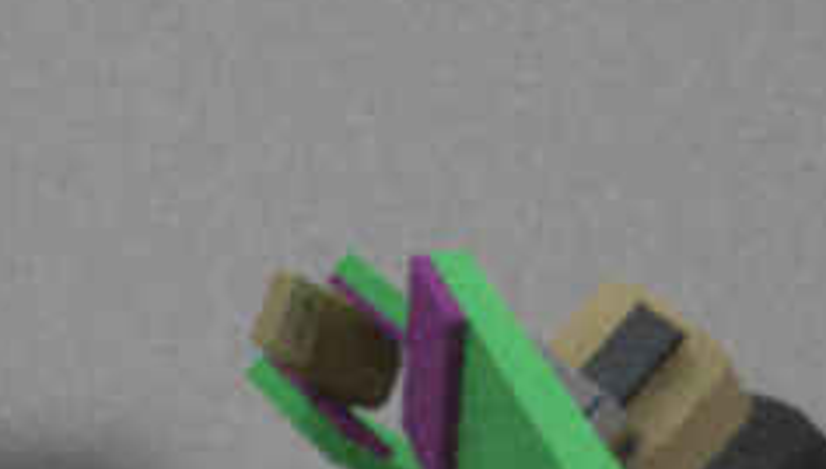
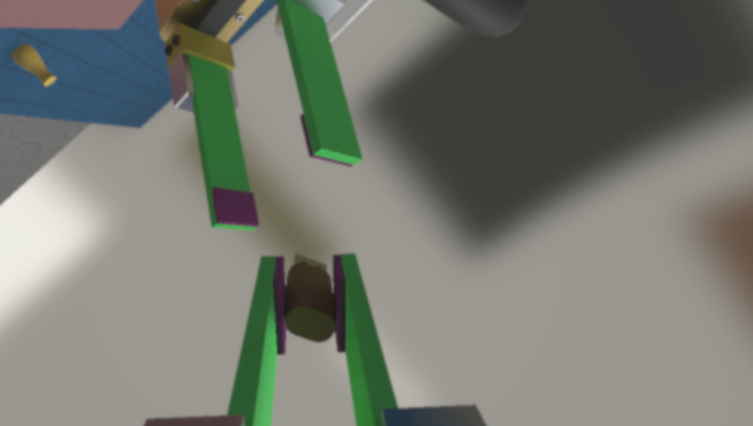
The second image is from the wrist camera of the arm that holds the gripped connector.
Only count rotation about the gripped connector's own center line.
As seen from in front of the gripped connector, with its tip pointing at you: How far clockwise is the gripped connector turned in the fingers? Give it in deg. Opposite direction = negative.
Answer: -25
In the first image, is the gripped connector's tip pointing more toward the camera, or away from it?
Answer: toward
